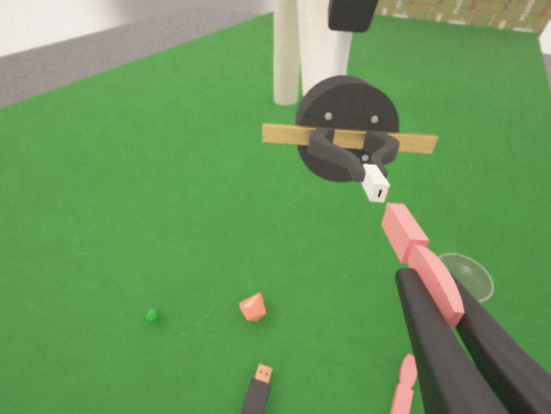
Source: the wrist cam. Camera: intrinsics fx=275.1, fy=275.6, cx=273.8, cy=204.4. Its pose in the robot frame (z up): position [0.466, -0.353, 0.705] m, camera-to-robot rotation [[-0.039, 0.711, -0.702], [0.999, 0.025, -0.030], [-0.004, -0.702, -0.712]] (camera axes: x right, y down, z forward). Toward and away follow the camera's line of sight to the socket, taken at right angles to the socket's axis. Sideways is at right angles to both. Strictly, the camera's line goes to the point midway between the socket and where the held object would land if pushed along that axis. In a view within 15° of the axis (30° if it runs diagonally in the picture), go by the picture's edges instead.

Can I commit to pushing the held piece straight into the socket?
Yes. It's lined up and straight, so push it straight in.
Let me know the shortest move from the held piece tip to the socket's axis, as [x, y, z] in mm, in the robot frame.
[0.0, 0.0, 0.0]
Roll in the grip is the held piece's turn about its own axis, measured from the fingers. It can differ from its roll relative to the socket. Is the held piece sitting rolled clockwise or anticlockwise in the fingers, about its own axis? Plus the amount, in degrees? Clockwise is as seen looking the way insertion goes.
Can't tell exactly from this view: probably between 25° clockwise and 10° anticlockwise. A closer look or another angle would help.
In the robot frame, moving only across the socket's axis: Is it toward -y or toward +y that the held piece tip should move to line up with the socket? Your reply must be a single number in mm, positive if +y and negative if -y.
0.0
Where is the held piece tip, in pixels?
(387, 205)
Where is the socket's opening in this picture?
(379, 193)
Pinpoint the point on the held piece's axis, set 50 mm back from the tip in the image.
(437, 290)
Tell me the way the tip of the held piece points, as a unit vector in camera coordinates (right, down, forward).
[0.04, -0.52, 0.85]
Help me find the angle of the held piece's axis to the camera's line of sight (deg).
37°
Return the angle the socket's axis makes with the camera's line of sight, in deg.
34°
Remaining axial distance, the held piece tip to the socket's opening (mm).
11.9 mm
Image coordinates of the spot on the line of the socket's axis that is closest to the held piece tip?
(387, 205)
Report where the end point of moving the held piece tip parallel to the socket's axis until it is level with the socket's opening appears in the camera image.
(379, 193)
